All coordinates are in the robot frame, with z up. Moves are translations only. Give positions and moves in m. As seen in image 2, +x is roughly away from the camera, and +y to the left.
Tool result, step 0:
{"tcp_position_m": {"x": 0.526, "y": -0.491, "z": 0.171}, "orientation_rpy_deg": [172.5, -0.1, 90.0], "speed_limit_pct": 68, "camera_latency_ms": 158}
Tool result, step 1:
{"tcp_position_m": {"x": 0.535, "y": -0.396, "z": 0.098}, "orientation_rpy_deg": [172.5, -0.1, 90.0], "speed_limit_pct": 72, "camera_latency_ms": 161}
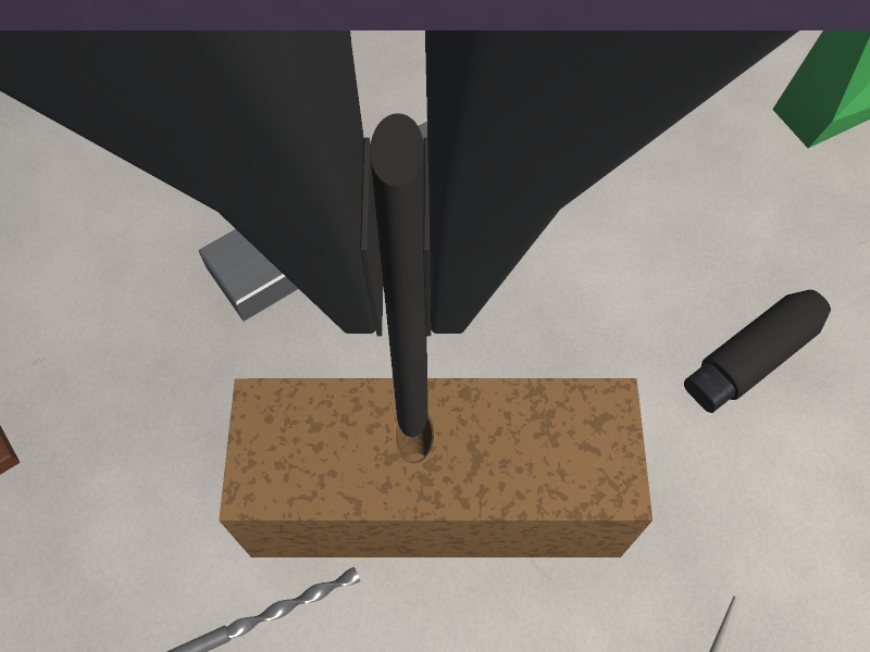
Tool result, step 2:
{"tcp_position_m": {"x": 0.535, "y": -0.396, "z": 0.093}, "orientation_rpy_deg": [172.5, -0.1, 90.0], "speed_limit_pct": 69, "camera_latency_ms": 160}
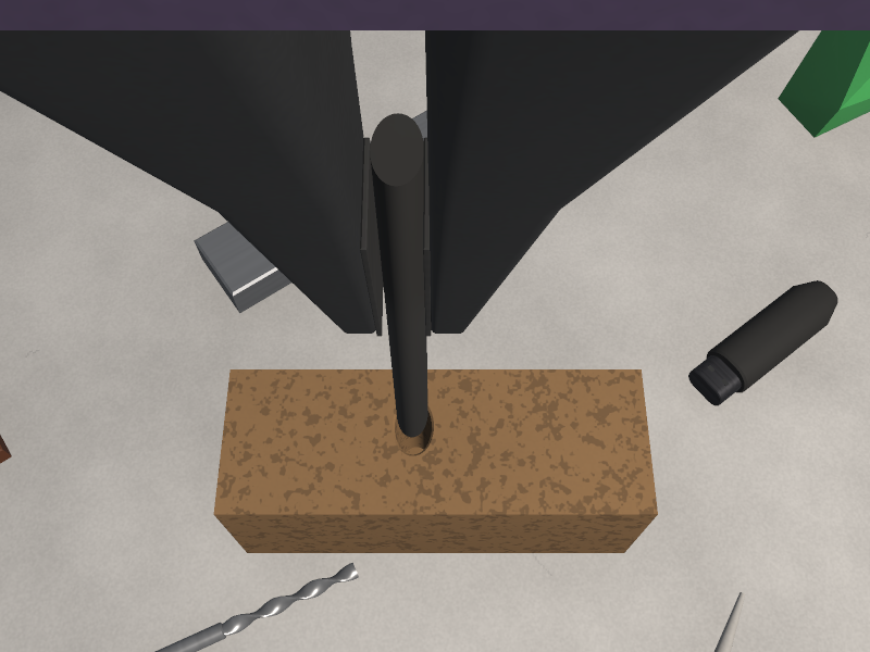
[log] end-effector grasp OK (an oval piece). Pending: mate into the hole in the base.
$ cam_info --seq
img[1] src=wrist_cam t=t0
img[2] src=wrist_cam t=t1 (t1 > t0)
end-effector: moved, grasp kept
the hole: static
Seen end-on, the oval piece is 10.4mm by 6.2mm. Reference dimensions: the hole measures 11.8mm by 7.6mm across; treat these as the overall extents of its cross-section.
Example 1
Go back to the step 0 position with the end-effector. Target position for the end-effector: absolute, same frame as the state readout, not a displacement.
{"x": 0.526, "y": -0.491, "z": 0.171}
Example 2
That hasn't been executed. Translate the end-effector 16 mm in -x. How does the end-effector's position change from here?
{"x": -0.016, "y": 0.000, "z": 0.000}
